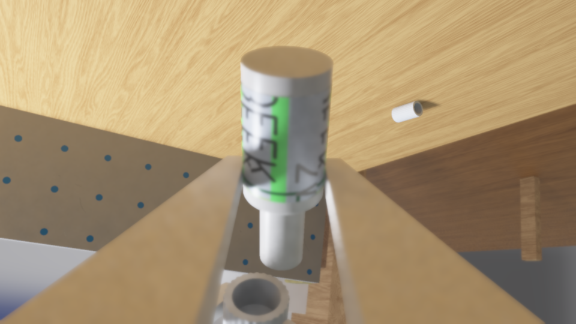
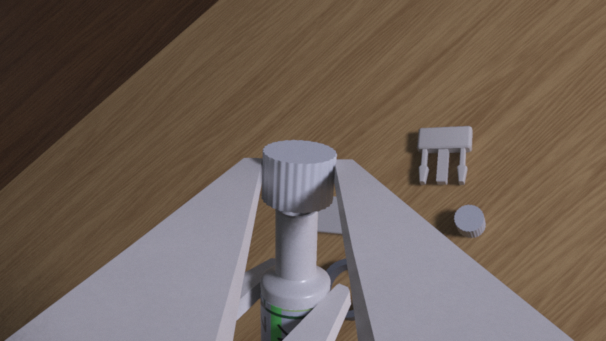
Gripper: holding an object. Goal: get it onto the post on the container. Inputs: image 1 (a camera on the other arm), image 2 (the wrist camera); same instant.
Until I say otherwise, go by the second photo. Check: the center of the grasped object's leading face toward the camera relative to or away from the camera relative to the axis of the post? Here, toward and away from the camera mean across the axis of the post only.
Toward
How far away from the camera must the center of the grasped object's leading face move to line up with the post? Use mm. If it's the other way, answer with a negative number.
9.5
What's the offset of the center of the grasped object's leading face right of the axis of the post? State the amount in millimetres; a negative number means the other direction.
0.1
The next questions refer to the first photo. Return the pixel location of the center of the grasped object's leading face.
(256, 296)
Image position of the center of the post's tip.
(281, 256)
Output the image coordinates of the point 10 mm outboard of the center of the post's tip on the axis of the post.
(280, 284)
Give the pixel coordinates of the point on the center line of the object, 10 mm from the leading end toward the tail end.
(255, 322)
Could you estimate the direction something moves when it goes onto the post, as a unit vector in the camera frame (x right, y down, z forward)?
[0.03, -0.85, -0.52]
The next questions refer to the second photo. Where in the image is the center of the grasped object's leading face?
(297, 197)
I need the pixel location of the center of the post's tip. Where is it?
(296, 208)
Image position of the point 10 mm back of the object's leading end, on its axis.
(299, 157)
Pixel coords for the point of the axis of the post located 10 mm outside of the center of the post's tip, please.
(297, 172)
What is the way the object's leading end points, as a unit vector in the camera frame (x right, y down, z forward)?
[-0.05, 0.93, 0.35]
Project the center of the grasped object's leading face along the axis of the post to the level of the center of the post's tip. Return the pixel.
(296, 224)
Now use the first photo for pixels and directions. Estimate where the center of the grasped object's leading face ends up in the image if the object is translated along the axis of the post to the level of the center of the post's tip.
(256, 275)
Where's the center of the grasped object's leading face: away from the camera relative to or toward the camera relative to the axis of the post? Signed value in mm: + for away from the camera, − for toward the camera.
-7.2
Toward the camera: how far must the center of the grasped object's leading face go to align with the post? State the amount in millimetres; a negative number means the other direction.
-7.2
